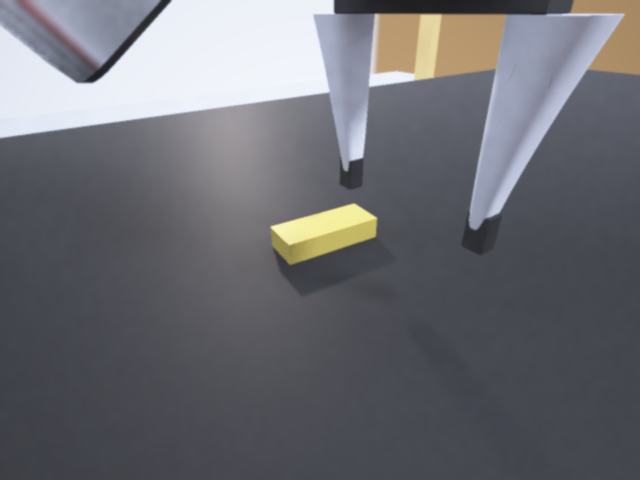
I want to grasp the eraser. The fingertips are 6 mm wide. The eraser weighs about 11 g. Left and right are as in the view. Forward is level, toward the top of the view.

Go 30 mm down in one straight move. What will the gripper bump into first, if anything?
The eraser
